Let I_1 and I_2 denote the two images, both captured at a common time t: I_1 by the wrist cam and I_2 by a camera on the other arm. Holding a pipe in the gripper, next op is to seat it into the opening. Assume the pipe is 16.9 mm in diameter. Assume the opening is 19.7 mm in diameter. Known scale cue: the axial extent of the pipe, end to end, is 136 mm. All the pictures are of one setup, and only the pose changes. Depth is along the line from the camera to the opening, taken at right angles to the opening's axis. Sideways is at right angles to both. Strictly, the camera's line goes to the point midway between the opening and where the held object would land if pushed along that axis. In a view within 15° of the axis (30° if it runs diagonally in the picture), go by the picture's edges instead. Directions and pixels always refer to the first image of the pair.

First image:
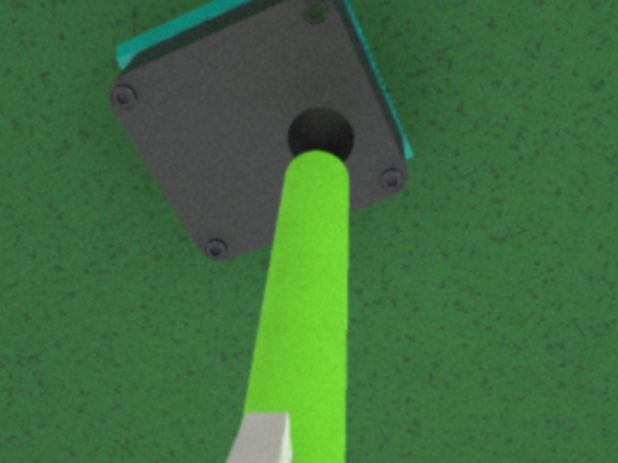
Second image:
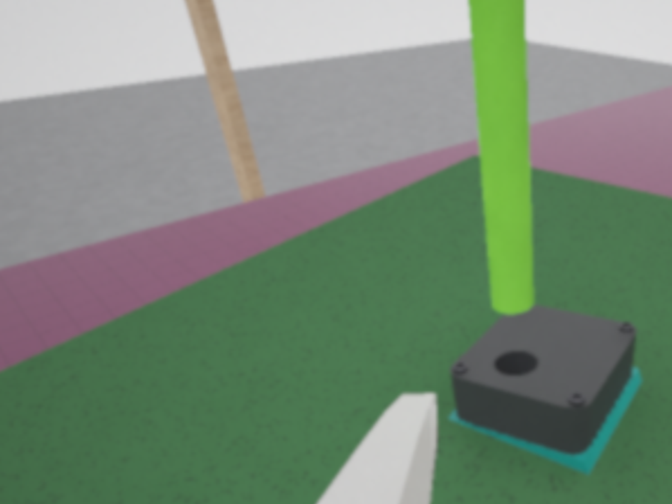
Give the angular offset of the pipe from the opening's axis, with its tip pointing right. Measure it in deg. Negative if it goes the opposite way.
0.0
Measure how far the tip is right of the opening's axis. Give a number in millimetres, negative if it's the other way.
0.0
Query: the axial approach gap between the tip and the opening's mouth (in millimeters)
29.1 mm

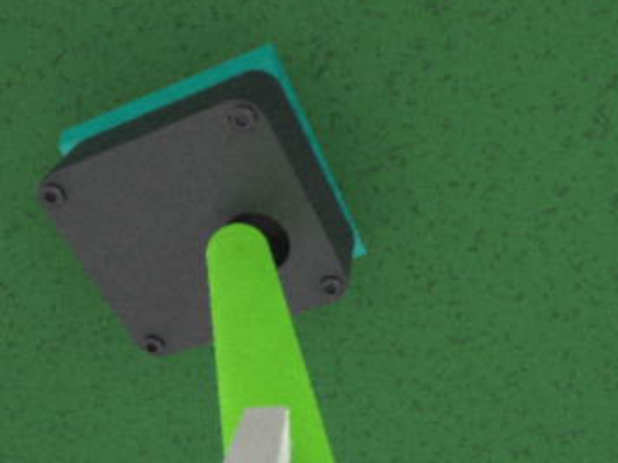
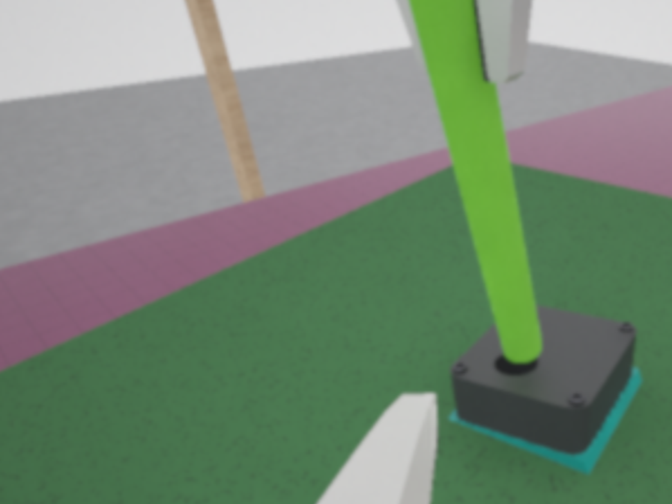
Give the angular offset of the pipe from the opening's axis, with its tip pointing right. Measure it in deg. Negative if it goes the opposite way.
-11.0
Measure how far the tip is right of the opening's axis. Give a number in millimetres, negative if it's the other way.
-3.5
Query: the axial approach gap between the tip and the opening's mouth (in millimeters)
7.2 mm

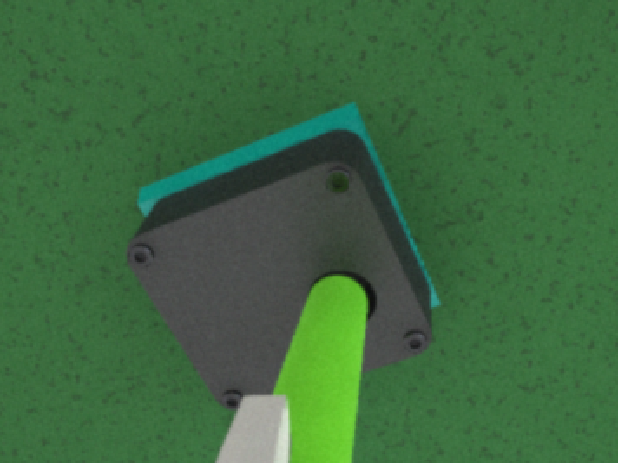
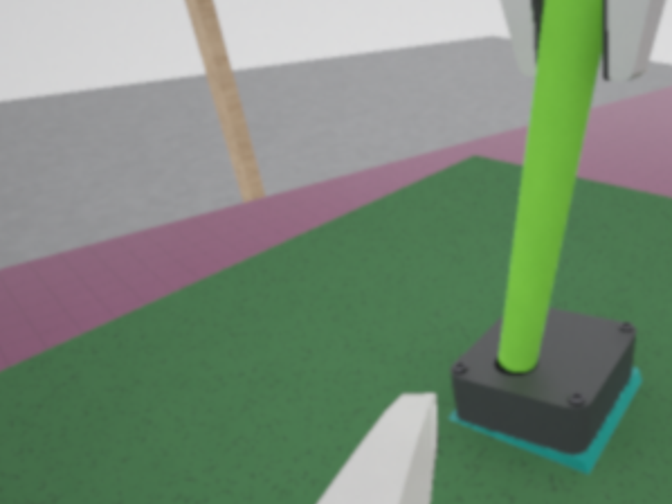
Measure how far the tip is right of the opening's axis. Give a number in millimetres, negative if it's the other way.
-1.2
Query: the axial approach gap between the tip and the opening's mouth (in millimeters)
2.4 mm

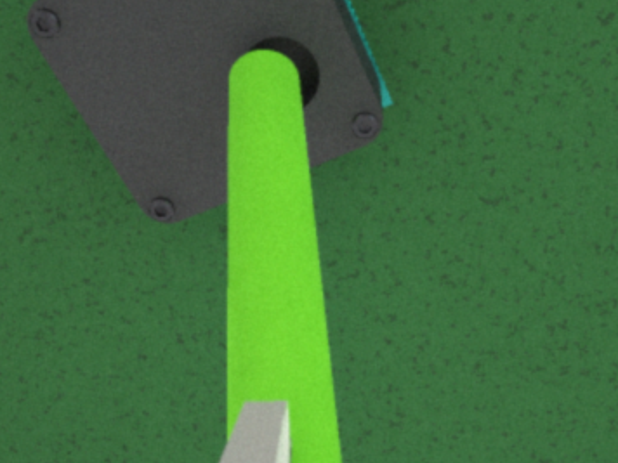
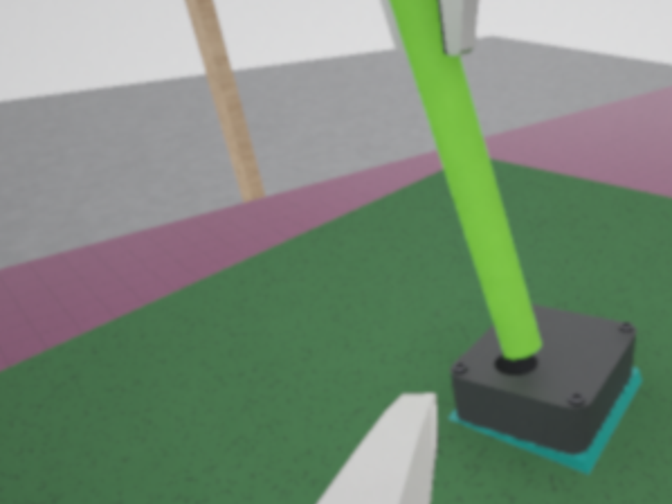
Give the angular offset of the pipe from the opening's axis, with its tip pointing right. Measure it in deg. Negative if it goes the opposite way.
-9.9
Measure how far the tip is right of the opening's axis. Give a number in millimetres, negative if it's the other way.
-3.5
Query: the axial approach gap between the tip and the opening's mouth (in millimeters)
6.4 mm
